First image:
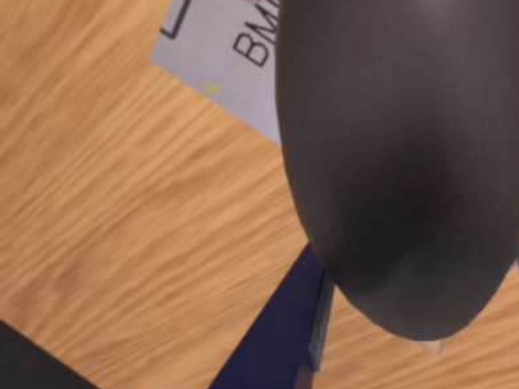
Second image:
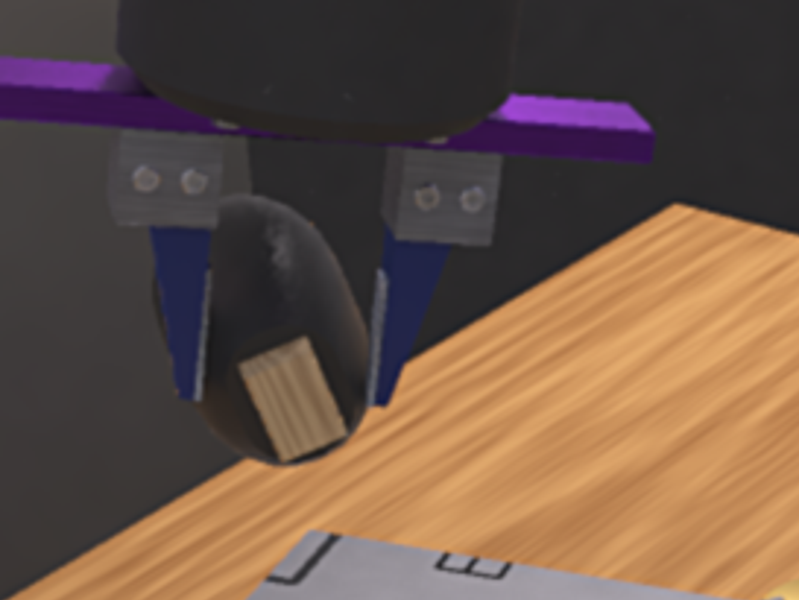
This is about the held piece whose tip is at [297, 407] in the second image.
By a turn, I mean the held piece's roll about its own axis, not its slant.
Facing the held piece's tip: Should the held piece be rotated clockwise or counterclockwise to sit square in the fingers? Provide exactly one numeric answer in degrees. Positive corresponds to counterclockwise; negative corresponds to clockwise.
-27
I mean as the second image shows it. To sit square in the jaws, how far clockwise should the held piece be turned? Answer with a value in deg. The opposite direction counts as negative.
27
